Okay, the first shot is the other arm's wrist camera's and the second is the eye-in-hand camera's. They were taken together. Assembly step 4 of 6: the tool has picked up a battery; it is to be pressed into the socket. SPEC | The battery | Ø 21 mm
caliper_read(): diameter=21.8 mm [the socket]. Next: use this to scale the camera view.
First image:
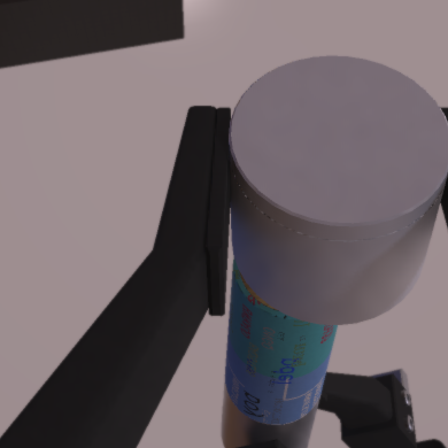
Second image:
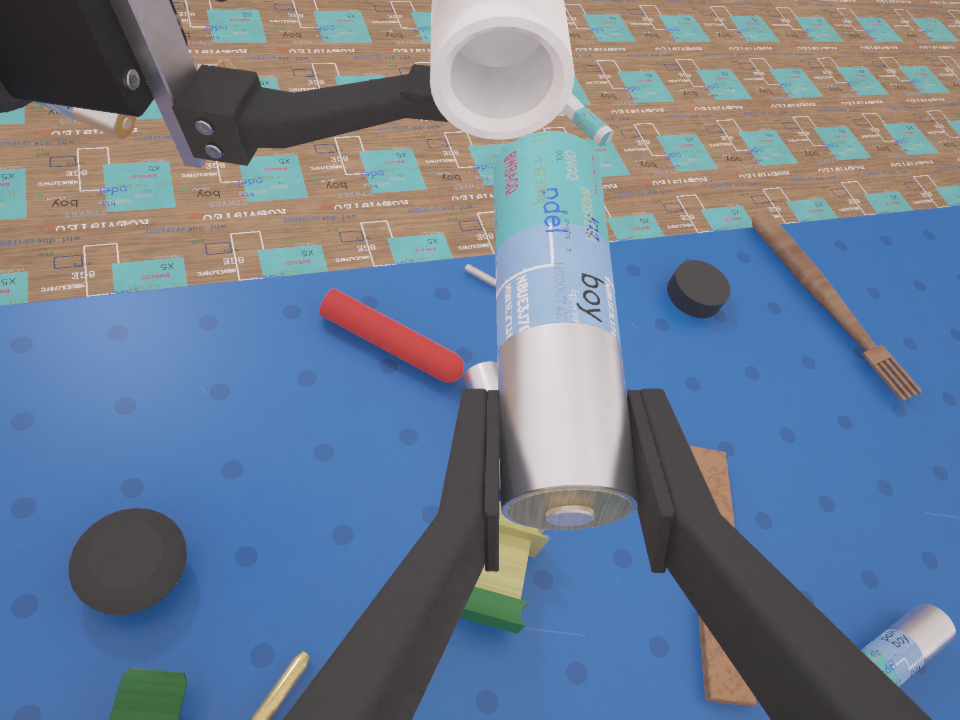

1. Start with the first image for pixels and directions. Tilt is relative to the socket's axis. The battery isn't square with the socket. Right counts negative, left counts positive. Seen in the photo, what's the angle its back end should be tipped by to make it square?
-3.0°
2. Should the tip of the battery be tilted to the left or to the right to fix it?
The tip should be tilted to the left.
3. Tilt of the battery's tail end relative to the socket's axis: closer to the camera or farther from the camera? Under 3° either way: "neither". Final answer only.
neither
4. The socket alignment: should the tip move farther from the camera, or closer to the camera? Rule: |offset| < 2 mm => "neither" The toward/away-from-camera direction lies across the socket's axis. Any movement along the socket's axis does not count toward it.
closer
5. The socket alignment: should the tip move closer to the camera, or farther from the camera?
closer
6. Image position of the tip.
[291, 265]
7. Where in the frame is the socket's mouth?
[328, 236]
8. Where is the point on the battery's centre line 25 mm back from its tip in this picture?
[280, 335]
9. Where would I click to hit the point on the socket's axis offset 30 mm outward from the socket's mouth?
[317, 331]
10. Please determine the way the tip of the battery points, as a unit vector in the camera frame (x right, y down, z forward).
[0.07, -0.71, -0.71]
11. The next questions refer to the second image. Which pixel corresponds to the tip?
[546, 169]
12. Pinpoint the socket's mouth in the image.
[502, 82]
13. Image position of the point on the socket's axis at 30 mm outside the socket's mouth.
[508, 186]
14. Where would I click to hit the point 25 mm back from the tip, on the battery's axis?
[553, 272]
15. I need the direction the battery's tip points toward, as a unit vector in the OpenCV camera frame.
[-0.01, -0.87, 0.49]
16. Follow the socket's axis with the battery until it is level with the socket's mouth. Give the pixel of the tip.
[539, 100]
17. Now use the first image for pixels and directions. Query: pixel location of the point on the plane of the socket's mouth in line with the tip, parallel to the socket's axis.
[296, 195]
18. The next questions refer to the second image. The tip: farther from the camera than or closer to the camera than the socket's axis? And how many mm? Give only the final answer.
5.5 mm farther
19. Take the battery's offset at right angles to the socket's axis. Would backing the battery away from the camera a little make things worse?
Yes
